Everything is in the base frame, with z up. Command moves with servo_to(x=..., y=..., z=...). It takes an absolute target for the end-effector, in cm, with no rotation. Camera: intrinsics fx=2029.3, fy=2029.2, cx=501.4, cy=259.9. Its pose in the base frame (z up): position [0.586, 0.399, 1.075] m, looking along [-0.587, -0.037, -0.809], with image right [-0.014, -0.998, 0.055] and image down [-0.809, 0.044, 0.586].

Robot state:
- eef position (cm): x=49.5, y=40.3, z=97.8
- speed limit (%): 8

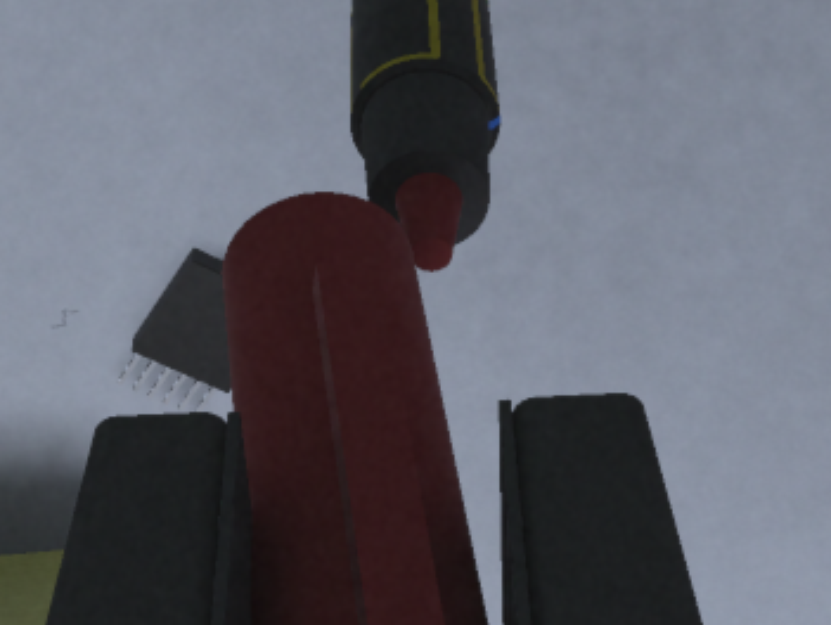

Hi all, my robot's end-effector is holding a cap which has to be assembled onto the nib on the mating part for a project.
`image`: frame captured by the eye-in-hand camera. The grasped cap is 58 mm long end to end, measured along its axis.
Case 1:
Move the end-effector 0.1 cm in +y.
servo_to(x=49.5, y=40.4, z=97.8)
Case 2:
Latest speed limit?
8%
